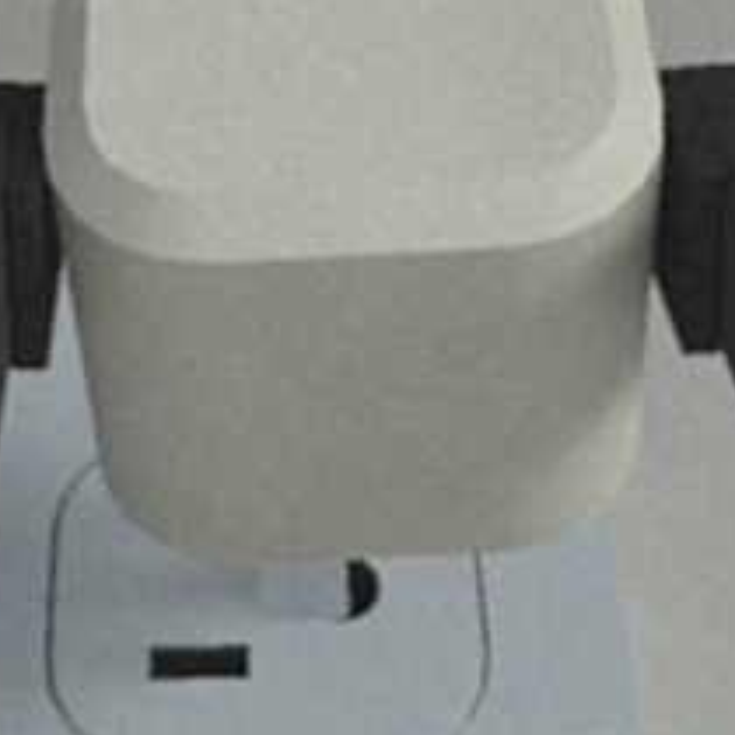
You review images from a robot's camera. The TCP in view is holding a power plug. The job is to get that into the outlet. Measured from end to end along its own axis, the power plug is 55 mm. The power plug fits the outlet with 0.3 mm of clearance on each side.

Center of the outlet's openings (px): (265, 588)
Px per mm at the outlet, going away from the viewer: 11.1
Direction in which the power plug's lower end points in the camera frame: [0.07, 0.74, 0.67]
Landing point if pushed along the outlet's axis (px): (368, 585)
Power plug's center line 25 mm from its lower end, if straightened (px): (376, 316)
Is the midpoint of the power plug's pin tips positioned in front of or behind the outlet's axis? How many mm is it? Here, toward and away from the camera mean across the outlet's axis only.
0.4 mm behind
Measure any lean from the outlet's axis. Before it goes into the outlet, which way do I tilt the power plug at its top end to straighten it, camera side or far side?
Far side
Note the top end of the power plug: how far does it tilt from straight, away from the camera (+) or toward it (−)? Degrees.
-3°
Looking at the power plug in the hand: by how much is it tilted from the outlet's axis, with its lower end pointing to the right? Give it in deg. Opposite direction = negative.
3
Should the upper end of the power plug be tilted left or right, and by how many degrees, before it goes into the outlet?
Right, 3 degrees
